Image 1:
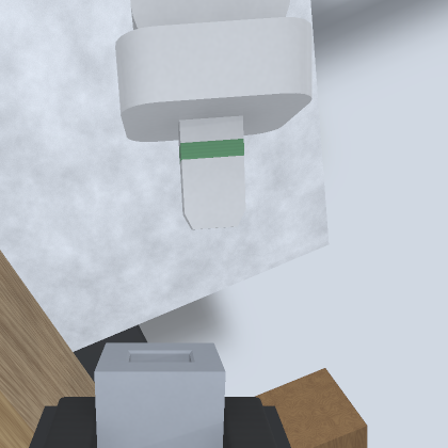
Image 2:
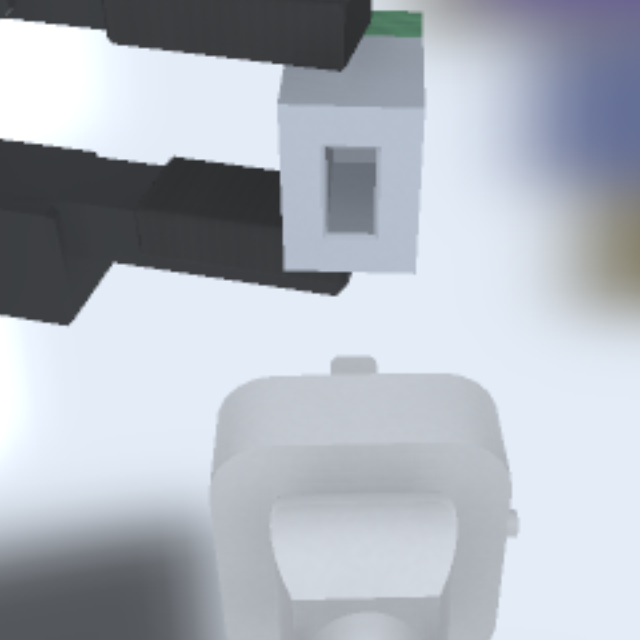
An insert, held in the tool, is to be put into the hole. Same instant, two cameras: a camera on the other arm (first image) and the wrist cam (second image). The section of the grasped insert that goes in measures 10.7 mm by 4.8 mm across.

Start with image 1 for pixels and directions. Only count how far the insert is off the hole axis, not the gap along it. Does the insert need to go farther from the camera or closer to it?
Closer to the camera, by 1.8 mm.
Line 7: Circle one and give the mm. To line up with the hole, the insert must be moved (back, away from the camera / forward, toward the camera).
Forward, toward the camera, 1.8 mm
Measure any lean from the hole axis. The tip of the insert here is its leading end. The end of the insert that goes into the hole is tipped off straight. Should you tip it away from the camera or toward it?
away
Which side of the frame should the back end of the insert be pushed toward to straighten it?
Right
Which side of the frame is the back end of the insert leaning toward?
Left
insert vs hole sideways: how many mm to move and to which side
9.7 mm, left
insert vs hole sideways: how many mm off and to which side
9.7 mm, right
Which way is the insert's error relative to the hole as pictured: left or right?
Right
